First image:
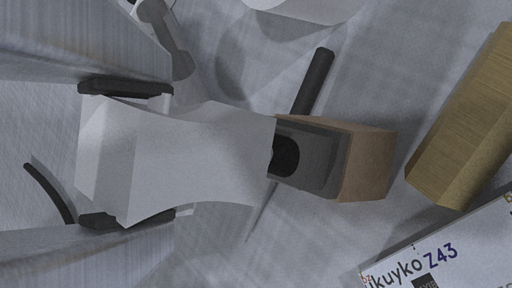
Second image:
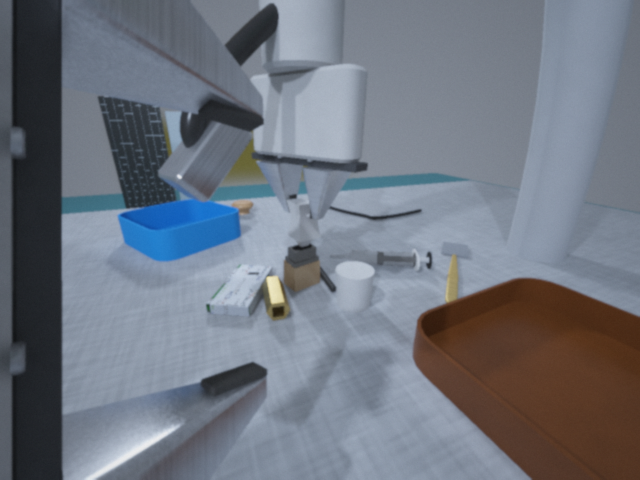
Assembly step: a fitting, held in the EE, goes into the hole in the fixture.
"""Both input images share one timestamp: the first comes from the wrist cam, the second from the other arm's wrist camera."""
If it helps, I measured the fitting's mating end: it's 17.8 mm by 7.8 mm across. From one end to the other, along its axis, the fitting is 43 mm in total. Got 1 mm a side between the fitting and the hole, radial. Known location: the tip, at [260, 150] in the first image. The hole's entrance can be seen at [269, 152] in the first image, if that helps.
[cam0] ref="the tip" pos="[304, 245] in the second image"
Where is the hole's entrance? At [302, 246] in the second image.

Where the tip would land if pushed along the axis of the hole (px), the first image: [263, 150]
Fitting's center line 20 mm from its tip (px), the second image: [304, 225]
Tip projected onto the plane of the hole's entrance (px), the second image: [304, 246]
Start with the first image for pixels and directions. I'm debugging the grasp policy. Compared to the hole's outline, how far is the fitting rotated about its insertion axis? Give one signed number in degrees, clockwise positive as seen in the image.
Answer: 2.1°
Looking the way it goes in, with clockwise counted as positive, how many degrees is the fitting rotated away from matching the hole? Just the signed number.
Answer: +2.1
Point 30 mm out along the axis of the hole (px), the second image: [303, 217]
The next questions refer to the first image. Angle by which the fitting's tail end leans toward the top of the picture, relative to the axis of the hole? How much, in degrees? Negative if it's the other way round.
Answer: -3.8
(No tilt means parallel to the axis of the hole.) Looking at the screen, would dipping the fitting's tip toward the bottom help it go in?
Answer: Yes
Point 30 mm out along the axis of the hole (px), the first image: [174, 145]
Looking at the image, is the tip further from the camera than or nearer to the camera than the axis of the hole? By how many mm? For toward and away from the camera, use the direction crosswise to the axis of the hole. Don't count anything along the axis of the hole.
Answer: 2.2 mm further
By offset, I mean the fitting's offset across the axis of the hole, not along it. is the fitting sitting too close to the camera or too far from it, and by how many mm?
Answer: too far from the camera, 2.2 mm
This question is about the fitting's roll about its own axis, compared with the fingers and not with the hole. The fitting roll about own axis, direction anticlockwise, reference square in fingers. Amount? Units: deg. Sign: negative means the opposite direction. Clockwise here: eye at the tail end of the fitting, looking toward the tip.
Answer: -15.5
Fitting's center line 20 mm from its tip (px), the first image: [200, 151]
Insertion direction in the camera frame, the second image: [-0.06, 0.90, 0.43]
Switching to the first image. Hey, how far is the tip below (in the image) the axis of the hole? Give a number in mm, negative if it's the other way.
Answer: -0.4
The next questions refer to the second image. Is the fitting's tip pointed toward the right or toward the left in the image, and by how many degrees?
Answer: Toward the right, 1.8°
